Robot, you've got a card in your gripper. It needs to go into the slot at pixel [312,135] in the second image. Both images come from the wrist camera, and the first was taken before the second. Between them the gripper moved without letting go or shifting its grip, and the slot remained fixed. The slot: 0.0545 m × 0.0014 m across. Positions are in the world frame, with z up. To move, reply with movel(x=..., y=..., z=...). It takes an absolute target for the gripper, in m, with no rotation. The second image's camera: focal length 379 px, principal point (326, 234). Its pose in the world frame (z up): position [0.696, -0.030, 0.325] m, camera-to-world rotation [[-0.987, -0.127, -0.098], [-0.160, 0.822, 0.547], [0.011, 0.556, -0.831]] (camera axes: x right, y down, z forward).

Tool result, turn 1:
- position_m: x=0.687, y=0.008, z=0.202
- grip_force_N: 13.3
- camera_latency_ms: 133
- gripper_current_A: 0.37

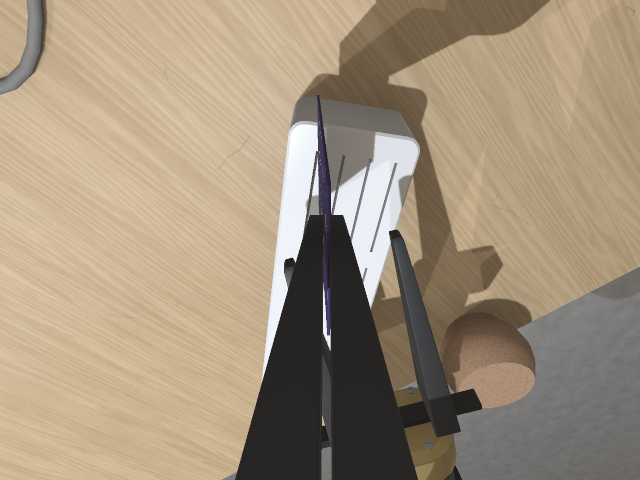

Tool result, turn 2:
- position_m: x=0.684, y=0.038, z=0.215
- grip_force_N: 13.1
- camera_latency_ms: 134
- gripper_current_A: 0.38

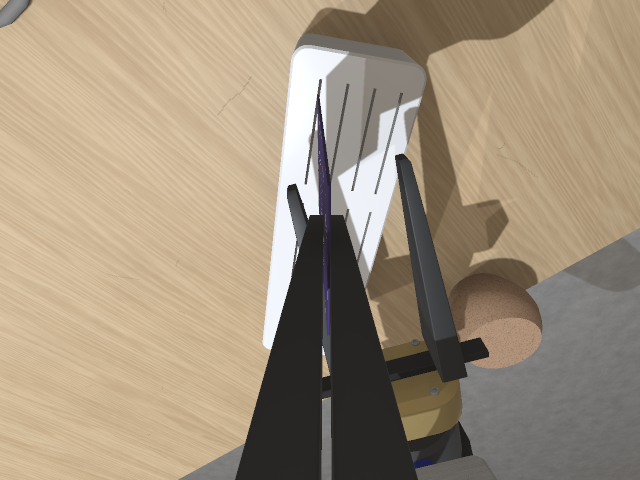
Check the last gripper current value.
0.38 A
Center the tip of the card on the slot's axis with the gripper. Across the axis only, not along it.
movel(x=0.688, y=0.035, z=0.215)
